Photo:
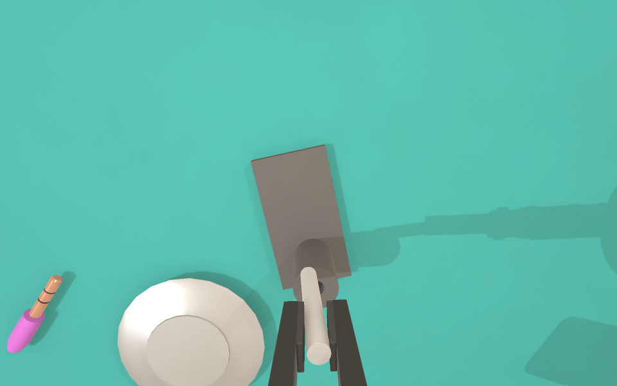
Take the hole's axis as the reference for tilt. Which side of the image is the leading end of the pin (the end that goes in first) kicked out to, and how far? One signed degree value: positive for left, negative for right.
2°

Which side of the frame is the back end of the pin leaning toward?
Right

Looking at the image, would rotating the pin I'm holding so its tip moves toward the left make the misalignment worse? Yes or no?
Yes

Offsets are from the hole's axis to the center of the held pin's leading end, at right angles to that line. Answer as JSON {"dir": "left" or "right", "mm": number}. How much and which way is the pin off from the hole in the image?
{"dir": "left", "mm": 3.2}

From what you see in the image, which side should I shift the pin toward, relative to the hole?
The right

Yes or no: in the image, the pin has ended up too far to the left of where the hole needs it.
Yes

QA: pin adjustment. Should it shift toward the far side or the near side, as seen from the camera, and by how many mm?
Far side, 8.7 mm

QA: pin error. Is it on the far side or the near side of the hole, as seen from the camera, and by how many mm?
Near side, 8.7 mm

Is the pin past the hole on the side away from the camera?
No

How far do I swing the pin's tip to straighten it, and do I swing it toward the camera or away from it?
3°, toward the camera
